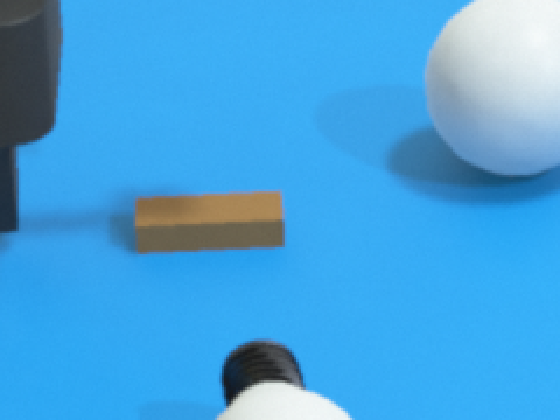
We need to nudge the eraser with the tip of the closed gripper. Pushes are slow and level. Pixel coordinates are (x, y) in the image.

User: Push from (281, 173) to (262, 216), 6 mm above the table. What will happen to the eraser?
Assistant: It slides, and turns clockwise by about 20° (seen from above).

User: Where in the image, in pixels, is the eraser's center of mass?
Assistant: (209, 222)

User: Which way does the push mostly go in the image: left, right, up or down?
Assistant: down
